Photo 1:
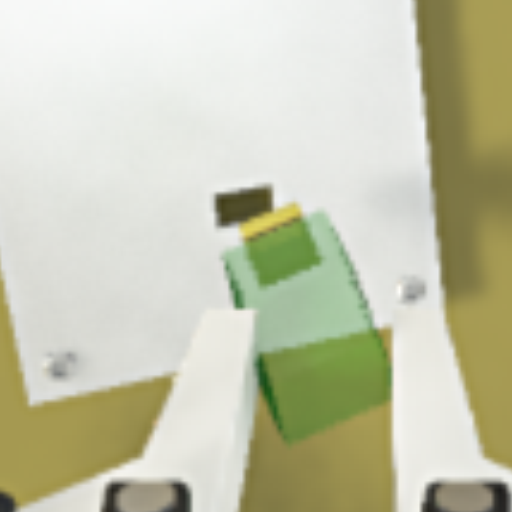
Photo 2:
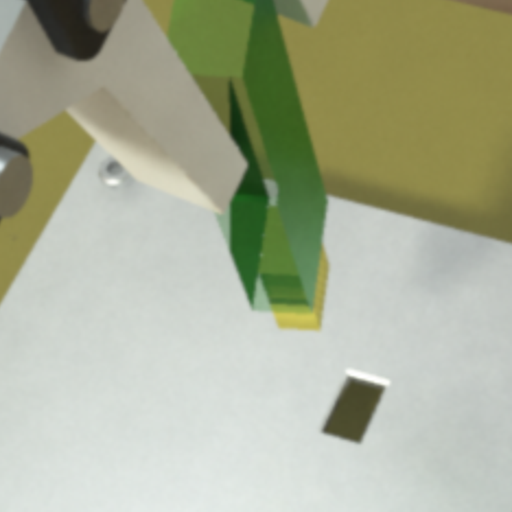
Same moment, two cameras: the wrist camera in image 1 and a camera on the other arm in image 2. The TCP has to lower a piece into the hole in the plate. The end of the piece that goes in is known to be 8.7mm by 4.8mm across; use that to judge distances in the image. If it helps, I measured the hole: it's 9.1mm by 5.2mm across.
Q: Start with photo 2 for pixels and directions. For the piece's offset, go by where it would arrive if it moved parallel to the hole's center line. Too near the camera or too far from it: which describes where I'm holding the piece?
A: Too far from it.
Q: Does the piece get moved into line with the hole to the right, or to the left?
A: right
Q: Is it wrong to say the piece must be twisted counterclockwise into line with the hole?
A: Yes
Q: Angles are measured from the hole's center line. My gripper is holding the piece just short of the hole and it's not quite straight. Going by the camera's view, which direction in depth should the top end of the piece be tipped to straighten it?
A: Away from the camera
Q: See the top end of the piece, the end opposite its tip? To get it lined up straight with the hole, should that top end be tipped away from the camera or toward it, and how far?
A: Away from the camera, 5 degrees.
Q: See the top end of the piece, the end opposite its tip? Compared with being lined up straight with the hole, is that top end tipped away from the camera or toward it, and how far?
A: Toward the camera, 5 degrees.
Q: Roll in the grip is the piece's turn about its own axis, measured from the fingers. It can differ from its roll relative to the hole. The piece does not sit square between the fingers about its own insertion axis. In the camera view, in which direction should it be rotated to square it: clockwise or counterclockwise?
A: Clockwise
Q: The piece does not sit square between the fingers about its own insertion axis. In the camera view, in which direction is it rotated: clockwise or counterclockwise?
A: Counterclockwise
